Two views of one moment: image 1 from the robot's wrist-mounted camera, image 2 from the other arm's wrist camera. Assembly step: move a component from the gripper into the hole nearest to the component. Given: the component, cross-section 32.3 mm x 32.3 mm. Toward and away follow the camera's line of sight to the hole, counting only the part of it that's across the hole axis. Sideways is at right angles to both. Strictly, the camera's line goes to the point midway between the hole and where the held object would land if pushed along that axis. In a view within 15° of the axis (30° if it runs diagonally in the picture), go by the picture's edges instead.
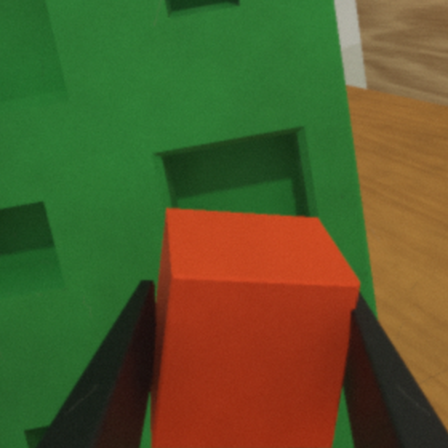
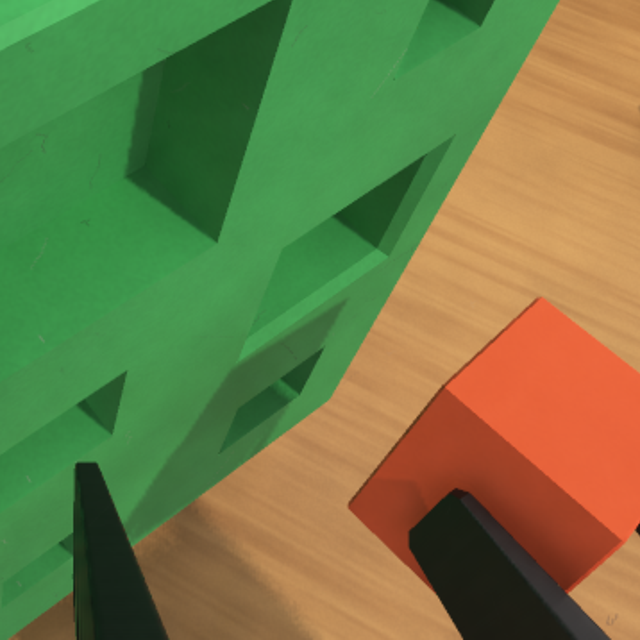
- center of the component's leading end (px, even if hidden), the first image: (233, 283)
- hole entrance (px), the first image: (241, 210)
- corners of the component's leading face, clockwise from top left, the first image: (168, 209), (314, 219), (293, 351), (152, 347)
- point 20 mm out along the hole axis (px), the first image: (245, 247)
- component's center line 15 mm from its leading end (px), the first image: (244, 322)
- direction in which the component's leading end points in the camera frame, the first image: [-0.15, -0.19, 0.97]
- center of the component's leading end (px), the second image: (442, 400)
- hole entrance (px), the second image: (341, 253)
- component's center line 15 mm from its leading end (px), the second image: (523, 470)
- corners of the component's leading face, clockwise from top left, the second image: (442, 385), (536, 298), (442, 412), (348, 502)
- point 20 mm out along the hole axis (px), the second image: (430, 342)
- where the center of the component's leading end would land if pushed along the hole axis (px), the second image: (320, 275)
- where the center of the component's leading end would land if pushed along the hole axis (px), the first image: (229, 226)
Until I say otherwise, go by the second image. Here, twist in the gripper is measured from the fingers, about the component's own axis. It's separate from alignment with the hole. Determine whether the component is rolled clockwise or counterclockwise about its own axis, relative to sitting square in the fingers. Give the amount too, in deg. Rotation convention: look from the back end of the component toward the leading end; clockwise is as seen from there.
8 deg clockwise
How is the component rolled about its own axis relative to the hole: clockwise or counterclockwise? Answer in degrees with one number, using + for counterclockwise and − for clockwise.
-17
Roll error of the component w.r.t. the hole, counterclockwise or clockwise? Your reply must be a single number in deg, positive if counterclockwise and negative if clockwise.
-17
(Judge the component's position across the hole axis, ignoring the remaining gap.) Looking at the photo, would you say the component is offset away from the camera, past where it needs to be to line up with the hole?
Yes
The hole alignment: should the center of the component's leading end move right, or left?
right
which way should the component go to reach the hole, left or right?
right
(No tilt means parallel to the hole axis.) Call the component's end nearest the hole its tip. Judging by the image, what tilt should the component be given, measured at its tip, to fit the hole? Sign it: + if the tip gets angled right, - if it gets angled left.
5°
